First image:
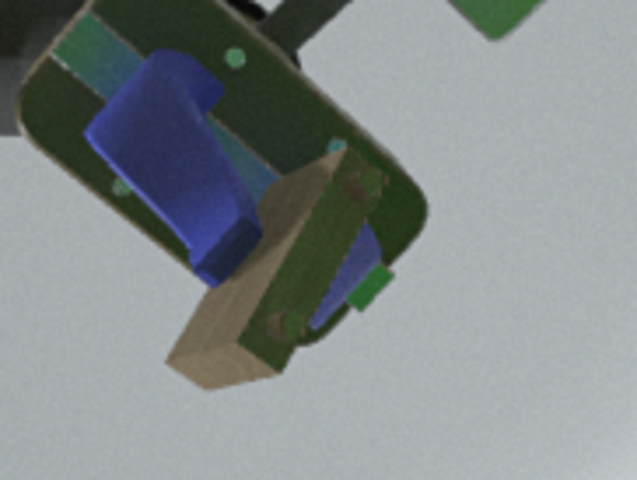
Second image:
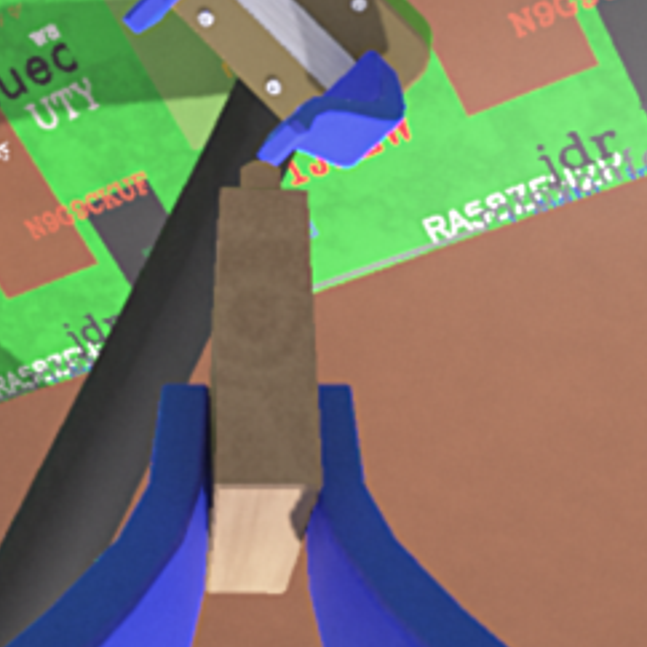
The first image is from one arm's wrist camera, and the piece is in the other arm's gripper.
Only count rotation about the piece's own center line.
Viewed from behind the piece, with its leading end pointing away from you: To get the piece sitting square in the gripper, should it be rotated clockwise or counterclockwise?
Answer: Counterclockwise

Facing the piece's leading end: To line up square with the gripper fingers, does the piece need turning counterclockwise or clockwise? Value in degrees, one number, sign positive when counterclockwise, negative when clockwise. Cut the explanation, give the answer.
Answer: -3
